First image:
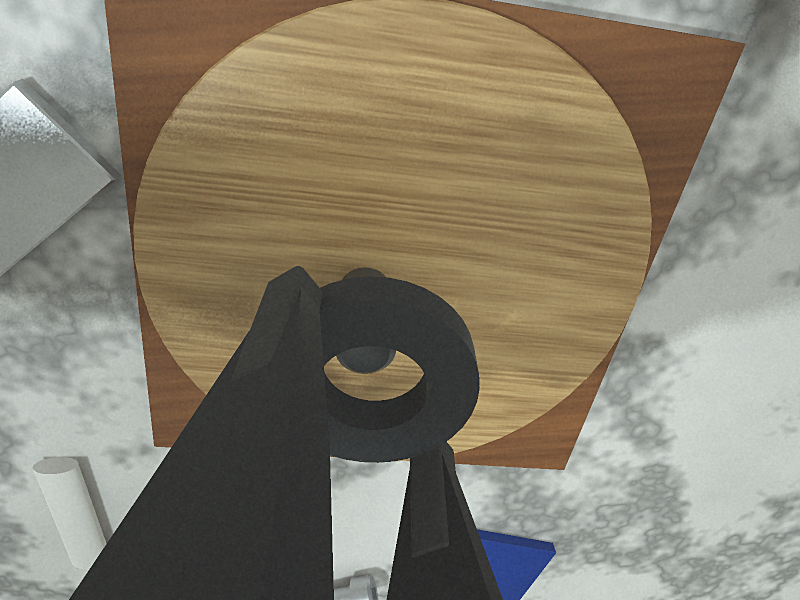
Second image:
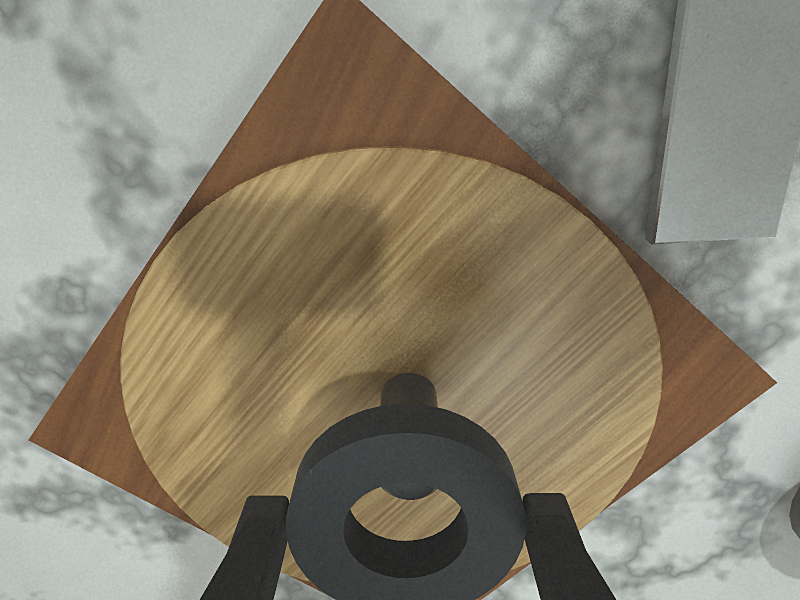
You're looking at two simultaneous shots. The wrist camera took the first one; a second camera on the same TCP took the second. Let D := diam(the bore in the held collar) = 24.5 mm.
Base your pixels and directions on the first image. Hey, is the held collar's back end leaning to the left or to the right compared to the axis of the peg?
Left

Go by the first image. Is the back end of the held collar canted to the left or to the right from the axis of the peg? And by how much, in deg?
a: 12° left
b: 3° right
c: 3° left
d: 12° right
c

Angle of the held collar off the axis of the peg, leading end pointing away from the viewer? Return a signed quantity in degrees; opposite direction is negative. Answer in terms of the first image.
-2

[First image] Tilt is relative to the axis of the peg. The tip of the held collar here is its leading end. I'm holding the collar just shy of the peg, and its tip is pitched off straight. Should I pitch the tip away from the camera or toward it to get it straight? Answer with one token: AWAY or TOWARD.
AWAY

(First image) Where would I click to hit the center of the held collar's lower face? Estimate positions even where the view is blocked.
(374, 362)

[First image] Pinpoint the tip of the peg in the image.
(365, 353)

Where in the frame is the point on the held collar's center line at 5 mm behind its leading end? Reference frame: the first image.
(373, 376)

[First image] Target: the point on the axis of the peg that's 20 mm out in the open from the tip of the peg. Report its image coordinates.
(366, 411)

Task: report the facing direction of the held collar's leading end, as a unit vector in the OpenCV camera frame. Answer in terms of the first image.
[0.00, -0.55, 0.84]

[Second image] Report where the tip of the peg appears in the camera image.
(410, 480)

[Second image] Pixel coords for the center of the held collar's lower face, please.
(405, 497)

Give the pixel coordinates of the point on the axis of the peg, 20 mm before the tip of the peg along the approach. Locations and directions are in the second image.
(412, 561)

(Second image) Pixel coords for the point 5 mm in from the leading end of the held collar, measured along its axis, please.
(405, 514)

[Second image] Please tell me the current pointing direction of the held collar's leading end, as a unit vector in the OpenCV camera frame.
[0.00, -0.38, 0.92]

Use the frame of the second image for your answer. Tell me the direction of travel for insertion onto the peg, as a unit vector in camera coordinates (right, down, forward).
[0.00, -0.45, 0.90]

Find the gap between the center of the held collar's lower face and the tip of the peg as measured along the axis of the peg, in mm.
3.1

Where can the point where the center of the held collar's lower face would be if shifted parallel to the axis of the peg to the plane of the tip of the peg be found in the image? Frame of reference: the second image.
(405, 486)

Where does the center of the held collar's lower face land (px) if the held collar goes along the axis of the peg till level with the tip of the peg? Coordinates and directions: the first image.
(373, 354)
